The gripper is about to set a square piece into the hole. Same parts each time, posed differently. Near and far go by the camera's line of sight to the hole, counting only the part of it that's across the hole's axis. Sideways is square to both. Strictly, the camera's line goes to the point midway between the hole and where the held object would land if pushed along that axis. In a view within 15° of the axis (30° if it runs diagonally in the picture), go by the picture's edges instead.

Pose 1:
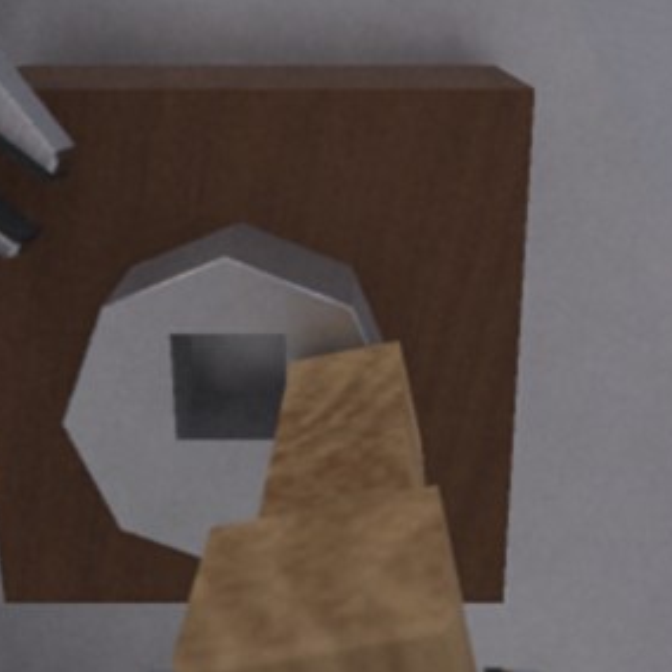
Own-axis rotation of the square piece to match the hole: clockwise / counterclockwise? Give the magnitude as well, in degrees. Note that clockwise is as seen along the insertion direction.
Clockwise, 12.5 deg
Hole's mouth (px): (229, 387)
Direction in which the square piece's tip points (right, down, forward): [0.02, -0.36, 0.93]

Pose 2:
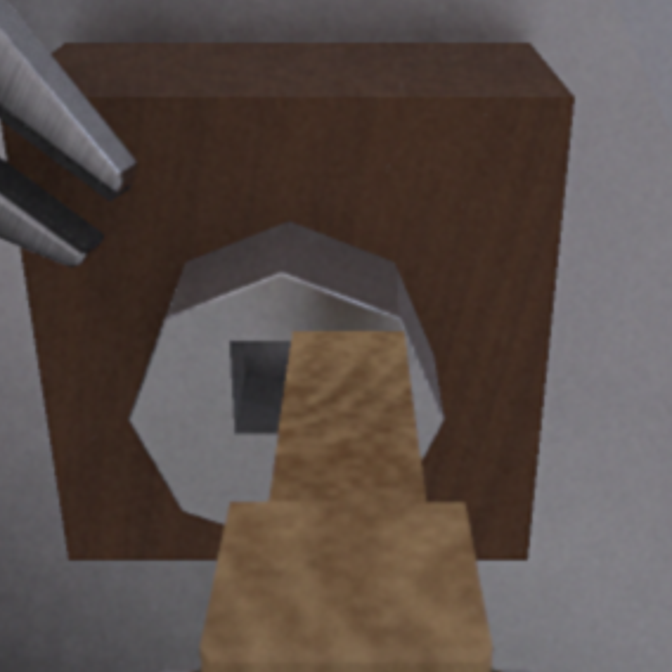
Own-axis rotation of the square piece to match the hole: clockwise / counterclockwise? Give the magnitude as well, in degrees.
0.0 deg
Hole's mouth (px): (284, 388)
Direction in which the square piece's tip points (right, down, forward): [0.00, -0.40, 0.92]

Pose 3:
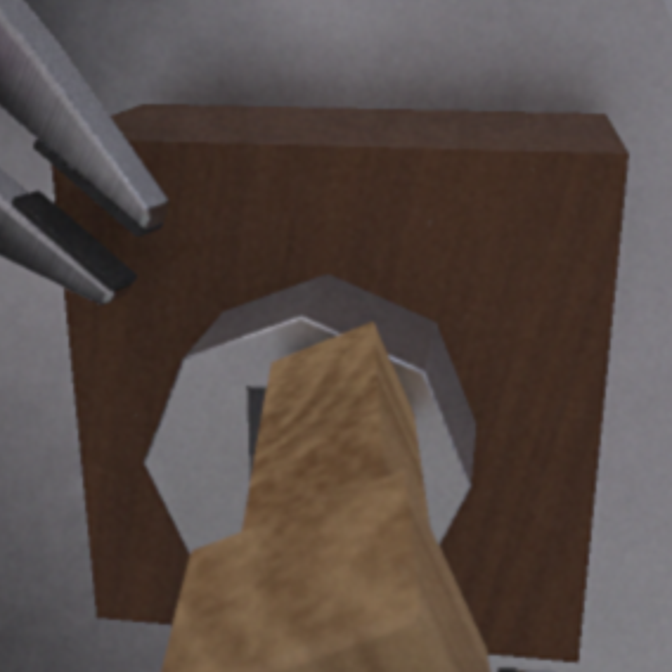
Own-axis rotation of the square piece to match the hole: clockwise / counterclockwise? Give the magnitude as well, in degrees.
Clockwise, 23.1 deg
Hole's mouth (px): (302, 440)
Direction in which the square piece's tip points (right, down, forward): [0.00, -0.39, 0.92]

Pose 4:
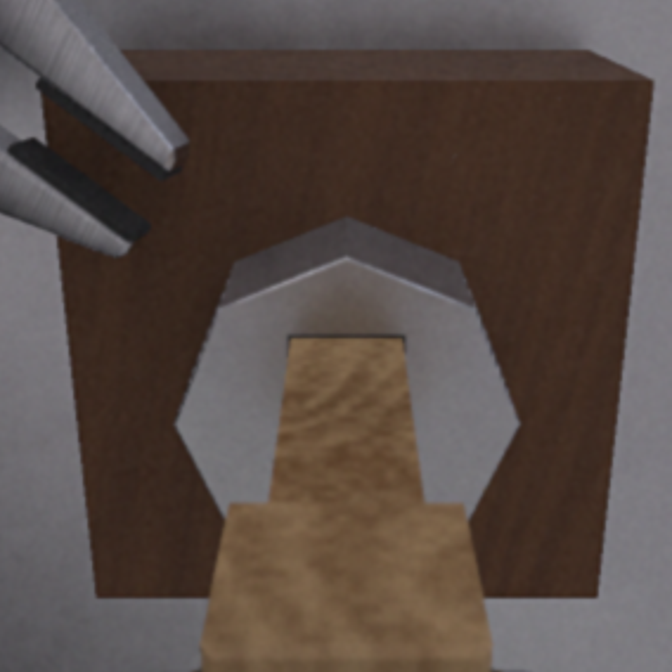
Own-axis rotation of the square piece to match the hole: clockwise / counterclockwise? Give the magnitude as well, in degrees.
0.0 deg
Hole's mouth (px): (346, 388)
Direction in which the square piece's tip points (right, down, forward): [0.00, -0.39, 0.92]

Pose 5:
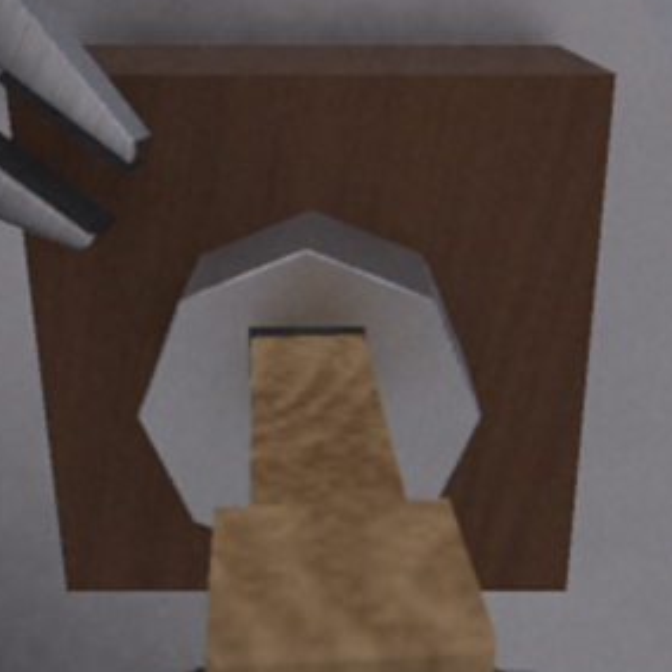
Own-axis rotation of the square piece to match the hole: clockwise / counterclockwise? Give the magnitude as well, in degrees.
0.0 deg
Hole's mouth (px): (307, 380)
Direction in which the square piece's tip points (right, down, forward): [-0.08, -0.39, 0.92]

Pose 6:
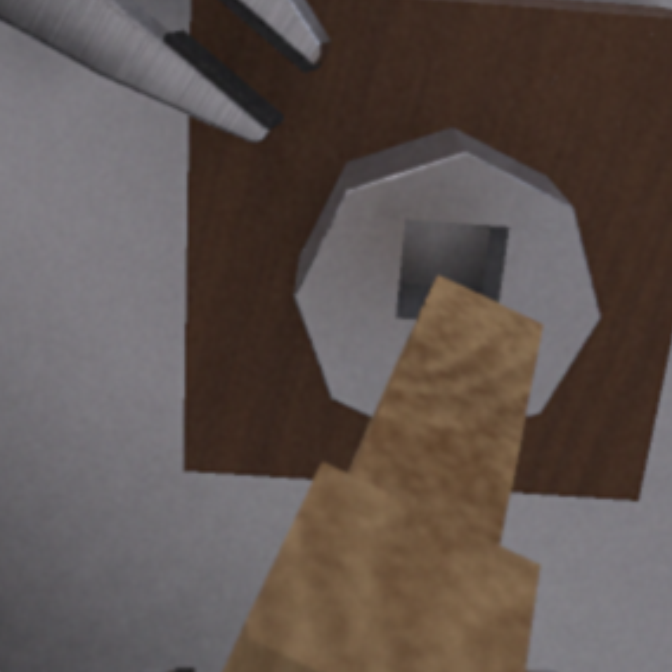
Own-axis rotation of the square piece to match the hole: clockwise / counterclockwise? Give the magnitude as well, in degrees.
Counterclockwise, 17.6 deg
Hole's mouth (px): (451, 273)
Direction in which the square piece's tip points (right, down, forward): [0.24, -0.48, 0.84]

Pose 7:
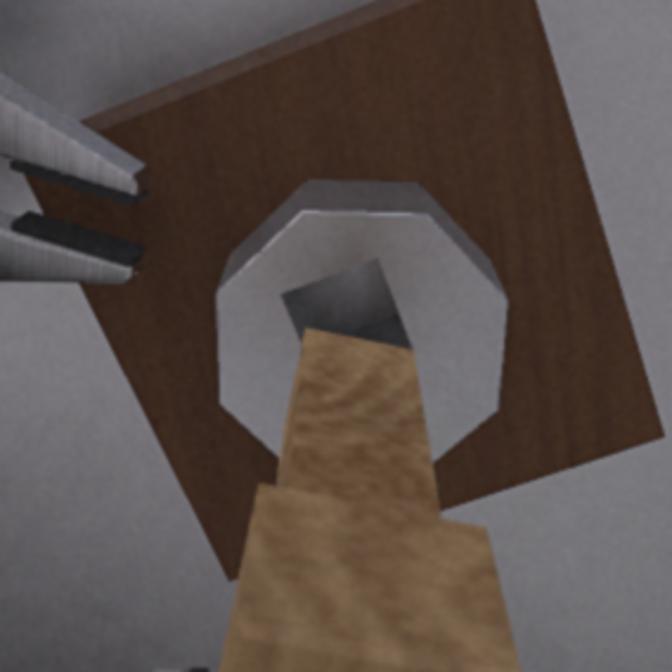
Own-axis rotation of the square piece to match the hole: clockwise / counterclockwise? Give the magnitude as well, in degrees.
Counterclockwise, 33.5 deg
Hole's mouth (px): (347, 322)
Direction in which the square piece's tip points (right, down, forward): [0.00, -0.39, 0.92]
